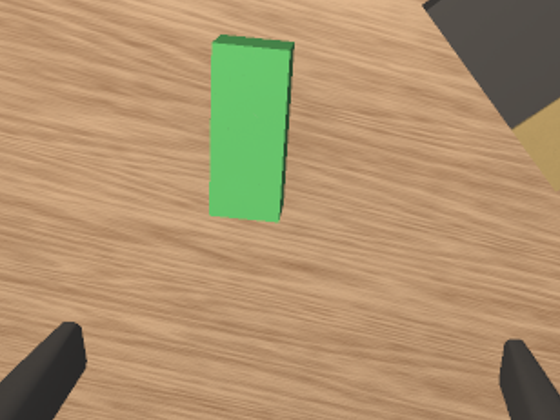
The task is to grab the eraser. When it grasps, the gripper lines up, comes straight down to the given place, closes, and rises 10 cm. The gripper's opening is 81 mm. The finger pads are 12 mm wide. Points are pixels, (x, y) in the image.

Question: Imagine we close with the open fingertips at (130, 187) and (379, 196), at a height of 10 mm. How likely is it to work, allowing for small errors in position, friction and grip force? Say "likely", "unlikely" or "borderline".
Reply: borderline
